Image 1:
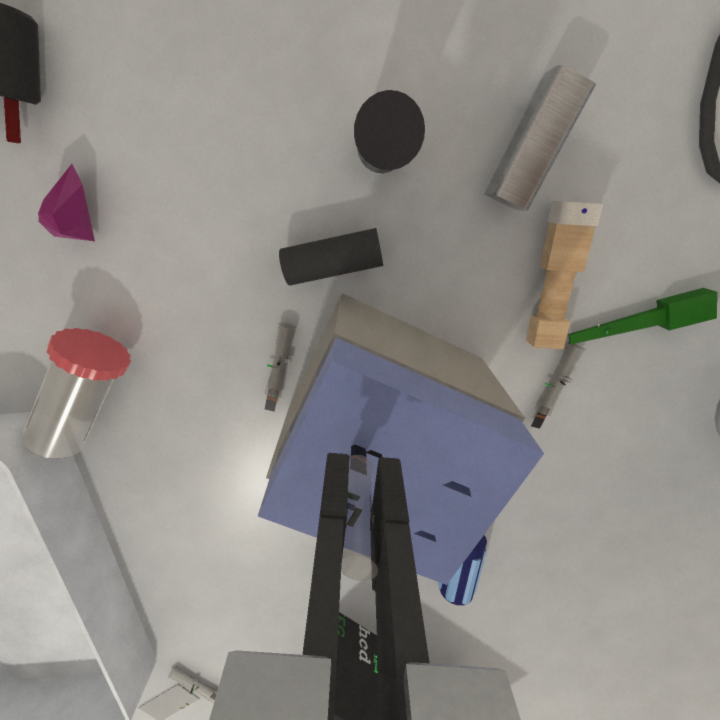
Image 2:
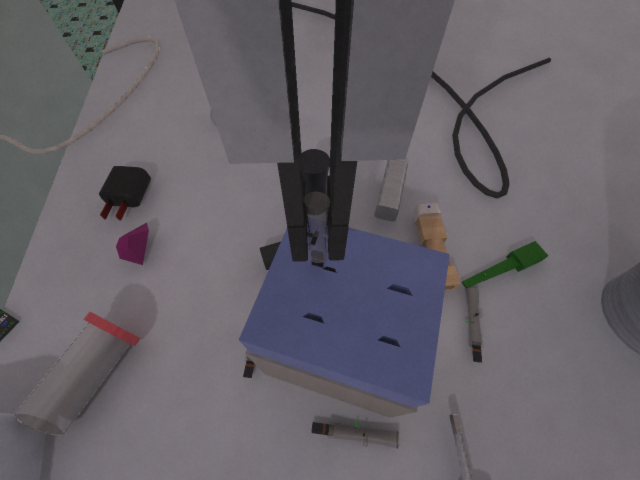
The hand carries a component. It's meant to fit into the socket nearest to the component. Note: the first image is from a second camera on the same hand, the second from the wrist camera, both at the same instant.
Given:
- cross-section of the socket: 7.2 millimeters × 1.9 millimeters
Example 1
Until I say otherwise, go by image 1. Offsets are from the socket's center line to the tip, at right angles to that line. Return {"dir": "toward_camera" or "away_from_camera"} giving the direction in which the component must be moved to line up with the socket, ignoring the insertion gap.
{"dir": "away_from_camera"}

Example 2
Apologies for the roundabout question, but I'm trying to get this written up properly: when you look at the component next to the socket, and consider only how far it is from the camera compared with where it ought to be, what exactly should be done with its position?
Move it farther from the camera

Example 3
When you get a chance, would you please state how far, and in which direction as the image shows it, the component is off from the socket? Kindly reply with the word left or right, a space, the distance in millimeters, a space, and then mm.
left 5.4 mm

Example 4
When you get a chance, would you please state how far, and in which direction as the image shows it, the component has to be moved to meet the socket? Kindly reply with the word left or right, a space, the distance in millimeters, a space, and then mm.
right 5.4 mm
